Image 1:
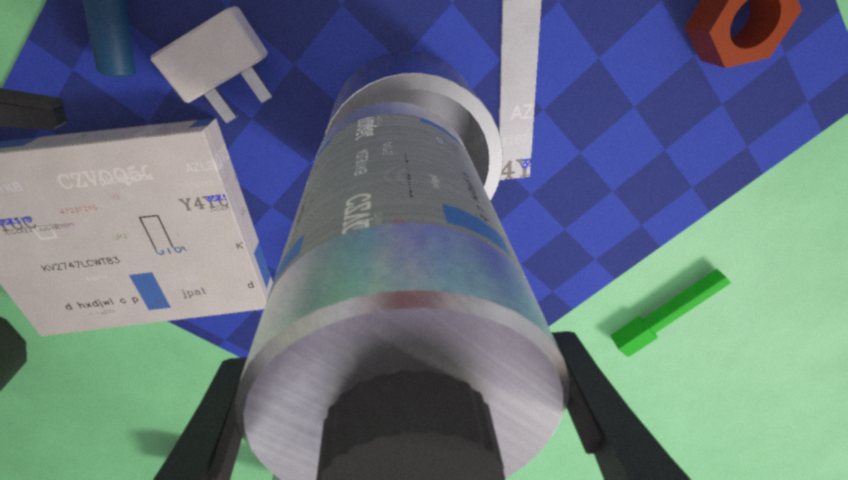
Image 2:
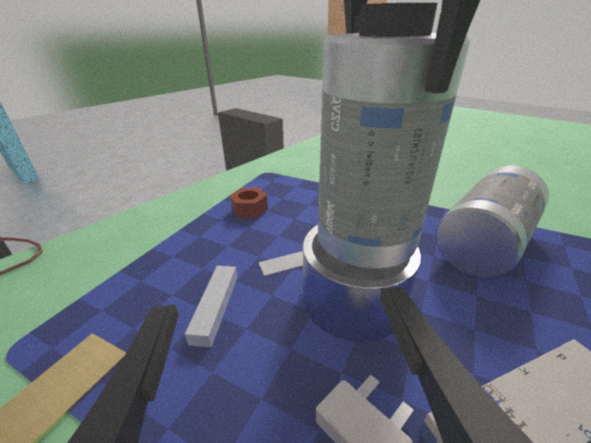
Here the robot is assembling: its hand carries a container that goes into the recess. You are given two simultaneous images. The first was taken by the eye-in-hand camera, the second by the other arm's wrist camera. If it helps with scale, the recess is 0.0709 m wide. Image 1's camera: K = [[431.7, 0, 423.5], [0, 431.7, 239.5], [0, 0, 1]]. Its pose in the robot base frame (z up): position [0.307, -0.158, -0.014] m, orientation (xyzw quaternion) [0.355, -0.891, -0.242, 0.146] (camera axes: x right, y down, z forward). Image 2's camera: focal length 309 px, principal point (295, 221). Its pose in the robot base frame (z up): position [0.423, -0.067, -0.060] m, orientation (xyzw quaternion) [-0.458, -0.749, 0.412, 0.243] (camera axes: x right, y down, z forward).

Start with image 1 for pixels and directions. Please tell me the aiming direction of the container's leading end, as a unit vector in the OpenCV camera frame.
[-0.08, -0.53, 0.84]

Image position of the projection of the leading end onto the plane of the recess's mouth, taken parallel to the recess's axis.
(392, 164)

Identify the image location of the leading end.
(393, 178)

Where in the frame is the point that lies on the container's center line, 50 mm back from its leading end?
(397, 241)

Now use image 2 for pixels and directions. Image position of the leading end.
(366, 237)

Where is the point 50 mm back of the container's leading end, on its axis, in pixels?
(375, 169)

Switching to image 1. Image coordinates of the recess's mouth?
(413, 168)

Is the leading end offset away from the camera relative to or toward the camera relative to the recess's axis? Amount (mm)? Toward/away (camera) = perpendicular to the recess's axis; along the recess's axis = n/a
Toward, 3.1 mm

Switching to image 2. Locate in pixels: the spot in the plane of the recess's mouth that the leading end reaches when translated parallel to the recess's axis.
(363, 255)

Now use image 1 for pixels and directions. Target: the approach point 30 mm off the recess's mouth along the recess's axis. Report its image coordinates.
(418, 198)

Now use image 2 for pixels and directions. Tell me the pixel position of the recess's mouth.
(360, 246)

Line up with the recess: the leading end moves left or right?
Left

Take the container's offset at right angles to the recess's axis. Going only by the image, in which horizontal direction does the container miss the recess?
Rightward
